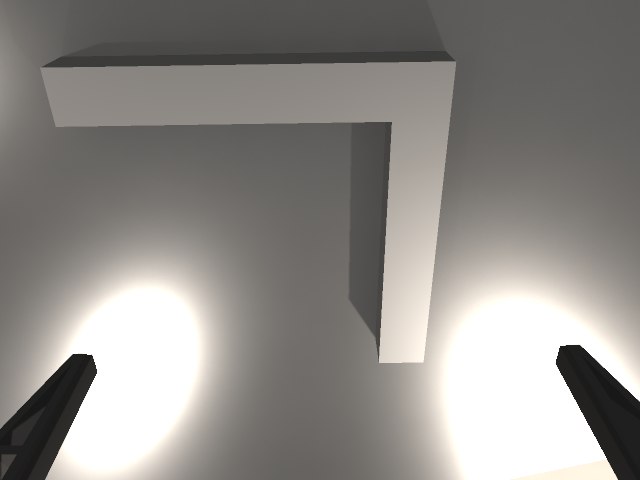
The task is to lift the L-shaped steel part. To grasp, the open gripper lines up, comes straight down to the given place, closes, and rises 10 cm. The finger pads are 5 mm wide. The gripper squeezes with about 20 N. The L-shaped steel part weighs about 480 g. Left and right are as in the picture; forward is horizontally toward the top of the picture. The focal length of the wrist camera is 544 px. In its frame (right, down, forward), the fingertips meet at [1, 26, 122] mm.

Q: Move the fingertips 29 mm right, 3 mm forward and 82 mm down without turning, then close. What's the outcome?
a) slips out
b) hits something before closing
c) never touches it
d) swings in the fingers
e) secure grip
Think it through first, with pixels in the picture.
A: Open fingertips: [258, 194] and [552, 188]
Their height above the table: 7 mm
Way in: clear.
The fingers overlap it by 8 mm from their tips.
Width at the pads: 17 mm
Once gripped, the pads press on it head-on.
Weight: about 480 g
Center of mass: [328, 165], 31 mm horizontally from the middle of where it's gripped
The pads can hold that.
Answer: e
